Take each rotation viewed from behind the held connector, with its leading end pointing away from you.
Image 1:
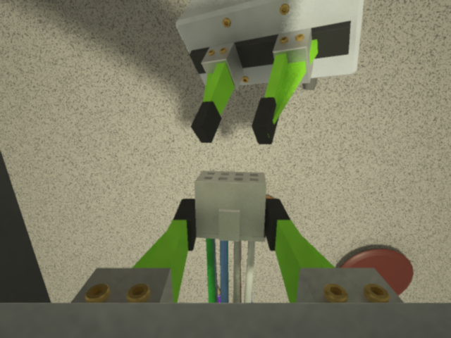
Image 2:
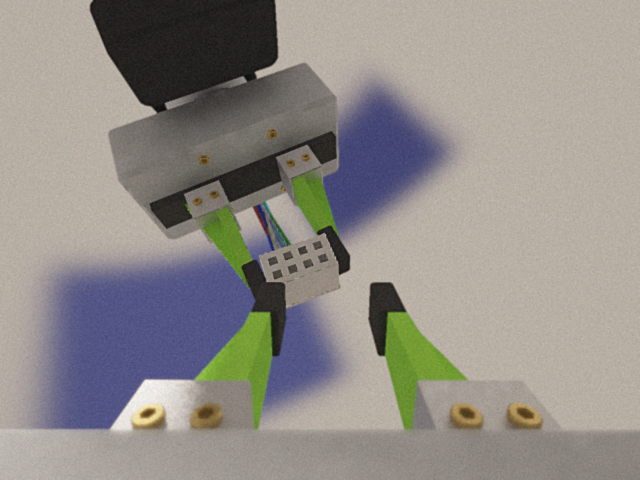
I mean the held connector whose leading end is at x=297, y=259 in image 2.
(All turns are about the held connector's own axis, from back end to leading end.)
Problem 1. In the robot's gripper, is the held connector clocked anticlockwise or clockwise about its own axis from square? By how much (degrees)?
6° anticlockwise
